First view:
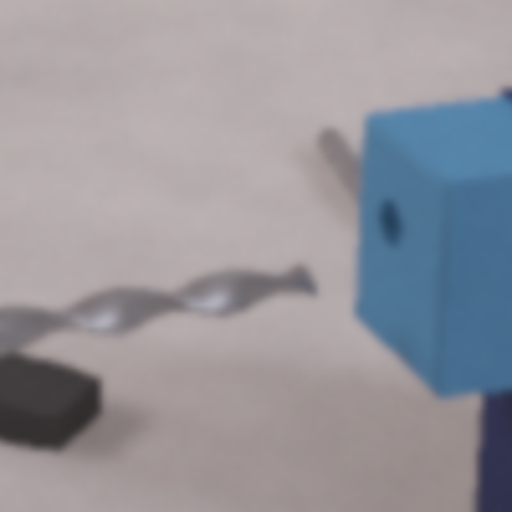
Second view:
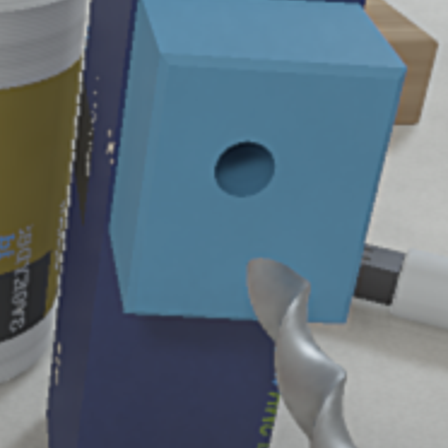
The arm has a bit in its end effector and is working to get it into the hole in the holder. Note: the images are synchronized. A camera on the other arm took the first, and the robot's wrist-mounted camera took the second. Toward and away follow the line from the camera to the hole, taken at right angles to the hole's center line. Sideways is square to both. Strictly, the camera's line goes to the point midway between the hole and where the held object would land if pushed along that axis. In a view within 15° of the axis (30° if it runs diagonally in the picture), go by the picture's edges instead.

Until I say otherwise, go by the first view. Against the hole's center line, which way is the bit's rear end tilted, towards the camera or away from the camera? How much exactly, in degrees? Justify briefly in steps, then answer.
Leading end at (309,279)
30 mm back along its center line: (52,322)
If it were straight, that would be at (52,316)
The difference has a component of 0.8 px away from the camera
At about 2.84 px/mm, that's 0.8 / 2.84 = 0.3 mm
Its rear end leans asin(0.3 / 30) = 1° that way, so its leading end points towards the camera
Answer: 1° away
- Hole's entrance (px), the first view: (390,223)
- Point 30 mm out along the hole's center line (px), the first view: (139,258)
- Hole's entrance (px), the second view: (244,169)
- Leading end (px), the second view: (273,273)
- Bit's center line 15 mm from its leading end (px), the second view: (310,373)
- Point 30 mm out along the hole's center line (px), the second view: (316,348)
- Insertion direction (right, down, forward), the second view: [-0.01, -0.54, 0.84]
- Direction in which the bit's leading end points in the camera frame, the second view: [-0.01, -0.56, 0.83]
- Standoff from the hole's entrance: 10.5 mm
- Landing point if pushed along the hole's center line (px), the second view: (252,217)
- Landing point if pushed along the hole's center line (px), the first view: (394,267)
